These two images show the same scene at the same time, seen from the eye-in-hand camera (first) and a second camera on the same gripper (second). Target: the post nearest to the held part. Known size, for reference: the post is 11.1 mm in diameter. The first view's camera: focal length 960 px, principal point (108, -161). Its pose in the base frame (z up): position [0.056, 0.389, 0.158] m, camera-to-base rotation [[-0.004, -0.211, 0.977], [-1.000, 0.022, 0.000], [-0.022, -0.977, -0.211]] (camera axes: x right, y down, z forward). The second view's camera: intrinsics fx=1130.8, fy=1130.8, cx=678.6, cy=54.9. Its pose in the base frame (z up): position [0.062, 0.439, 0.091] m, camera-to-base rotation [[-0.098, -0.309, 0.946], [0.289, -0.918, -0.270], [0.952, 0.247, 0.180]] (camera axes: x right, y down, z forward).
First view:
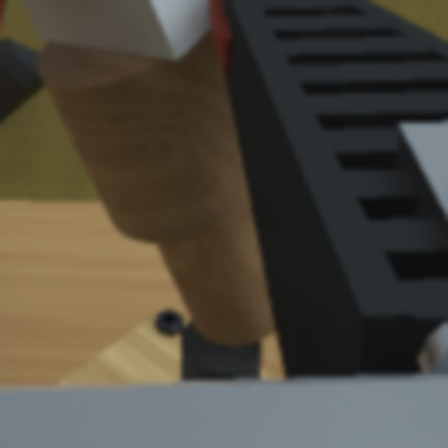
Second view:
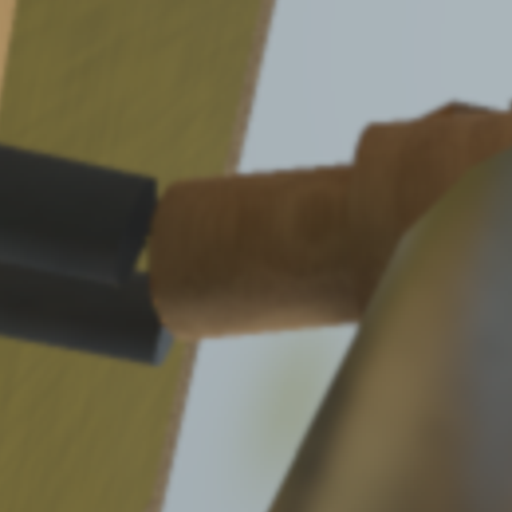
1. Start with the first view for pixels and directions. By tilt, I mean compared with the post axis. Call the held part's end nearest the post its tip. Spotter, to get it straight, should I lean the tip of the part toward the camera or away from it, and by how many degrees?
Toward the camera, 6°
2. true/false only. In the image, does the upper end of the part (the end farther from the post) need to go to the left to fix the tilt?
false
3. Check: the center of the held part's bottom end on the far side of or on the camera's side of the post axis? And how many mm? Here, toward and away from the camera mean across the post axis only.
4.0 mm to the far side
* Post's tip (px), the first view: (220, 340)
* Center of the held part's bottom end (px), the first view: (248, 296)
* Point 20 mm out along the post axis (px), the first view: (221, 209)
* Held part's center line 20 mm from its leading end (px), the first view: (196, 181)
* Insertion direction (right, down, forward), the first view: [0.02, 0.98, 0.21]
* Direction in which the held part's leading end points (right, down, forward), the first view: [0.39, 0.89, 0.24]
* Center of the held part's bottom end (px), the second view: (182, 259)
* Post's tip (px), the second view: (137, 230)
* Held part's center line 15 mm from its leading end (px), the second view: (324, 245)
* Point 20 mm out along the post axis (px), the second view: (336, 272)
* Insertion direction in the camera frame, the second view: [-0.95, -0.25, -0.18]
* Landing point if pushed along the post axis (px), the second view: (143, 251)
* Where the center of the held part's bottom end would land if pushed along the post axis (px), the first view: (248, 321)
